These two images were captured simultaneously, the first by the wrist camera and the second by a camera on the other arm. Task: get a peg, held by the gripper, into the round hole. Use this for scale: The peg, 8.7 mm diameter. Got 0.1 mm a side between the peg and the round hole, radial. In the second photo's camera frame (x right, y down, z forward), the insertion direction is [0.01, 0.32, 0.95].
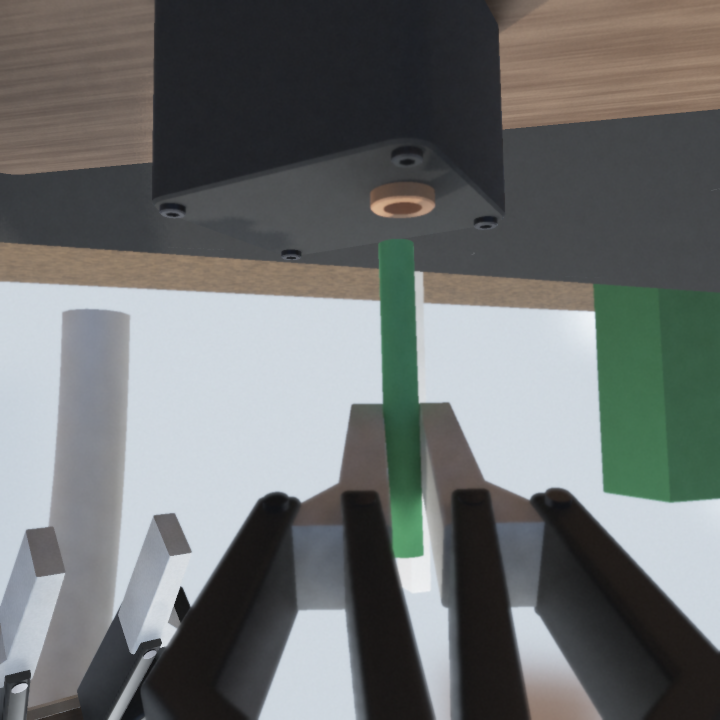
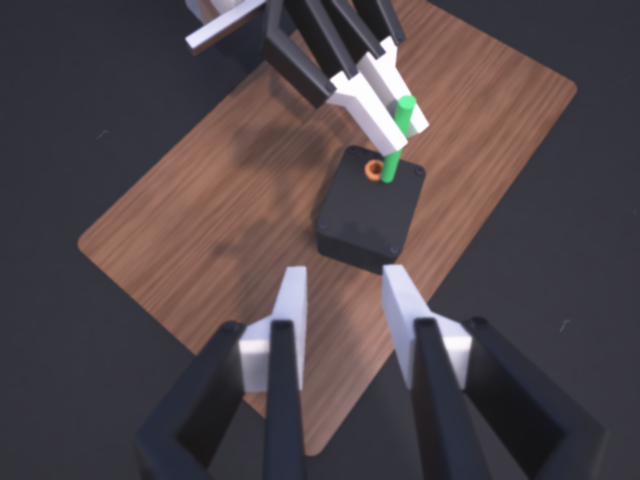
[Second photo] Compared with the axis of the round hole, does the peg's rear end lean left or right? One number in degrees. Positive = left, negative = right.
+1

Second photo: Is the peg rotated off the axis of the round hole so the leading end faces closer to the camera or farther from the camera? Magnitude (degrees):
Closer, 1 deg

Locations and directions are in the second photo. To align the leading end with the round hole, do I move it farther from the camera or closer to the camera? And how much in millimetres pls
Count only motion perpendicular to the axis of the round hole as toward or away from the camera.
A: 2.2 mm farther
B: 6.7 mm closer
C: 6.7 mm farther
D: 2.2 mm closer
C
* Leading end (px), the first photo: (396, 244)
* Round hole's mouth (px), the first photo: (402, 208)
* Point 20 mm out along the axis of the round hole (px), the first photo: (404, 293)
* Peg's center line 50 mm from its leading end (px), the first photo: (402, 448)
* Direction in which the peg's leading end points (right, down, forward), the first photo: [-0.02, -0.99, 0.12]
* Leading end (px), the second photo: (386, 176)
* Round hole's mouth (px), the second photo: (375, 168)
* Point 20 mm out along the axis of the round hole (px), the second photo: (379, 153)
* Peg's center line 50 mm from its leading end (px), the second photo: (399, 131)
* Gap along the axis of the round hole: 5.4 mm
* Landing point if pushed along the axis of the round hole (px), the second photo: (385, 180)
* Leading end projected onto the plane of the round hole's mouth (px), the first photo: (395, 223)
